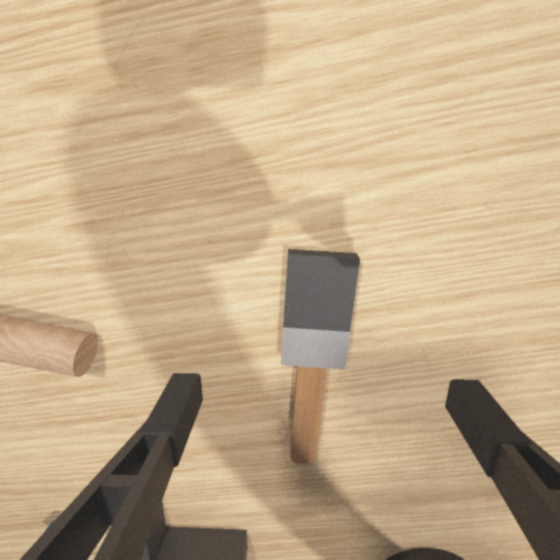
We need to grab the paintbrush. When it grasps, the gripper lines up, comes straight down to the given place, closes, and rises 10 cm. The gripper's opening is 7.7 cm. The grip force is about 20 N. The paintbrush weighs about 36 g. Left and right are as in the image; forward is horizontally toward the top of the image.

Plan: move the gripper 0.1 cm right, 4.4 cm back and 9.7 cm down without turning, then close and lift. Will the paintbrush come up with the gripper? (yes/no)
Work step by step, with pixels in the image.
Open fingertips: (248, 348) and (370, 351)
Their height above the table: 0.7 cm
Way in: clear.
The fingers overlap it by 0.6 cm from their tips.
Width at the pads: 4.0 cm
Once gripped, the pads press on it head-on.
Weight: about 36 g
Center of mass: (313, 352), 0.1 cm horizontally from the middle of where it's gripped
The pads can hold that.
Answer: yes
